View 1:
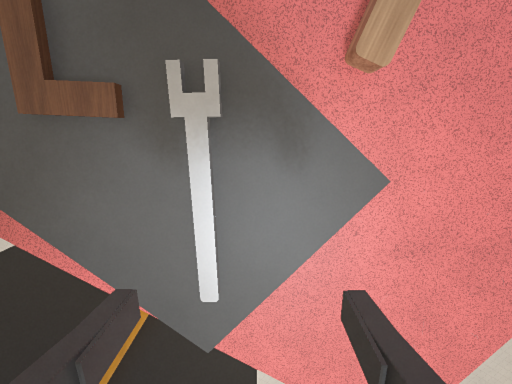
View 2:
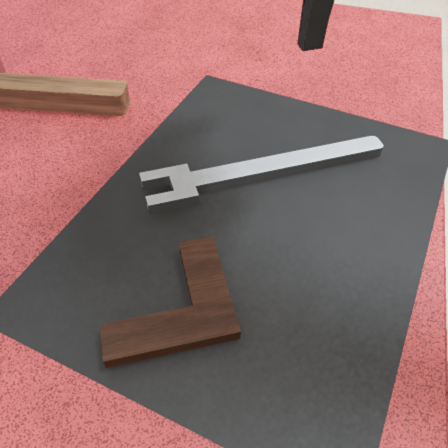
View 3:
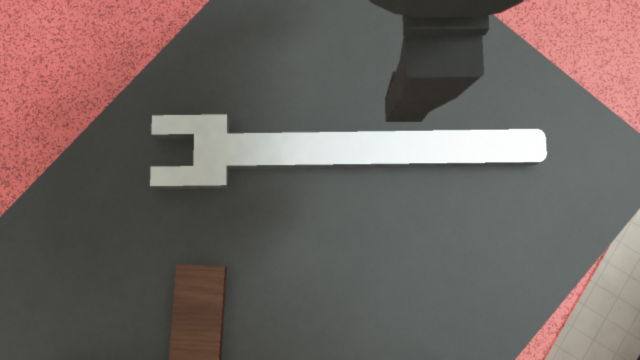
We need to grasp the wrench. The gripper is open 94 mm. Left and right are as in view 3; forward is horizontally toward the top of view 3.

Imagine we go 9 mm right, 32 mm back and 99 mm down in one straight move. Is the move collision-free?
Yes.
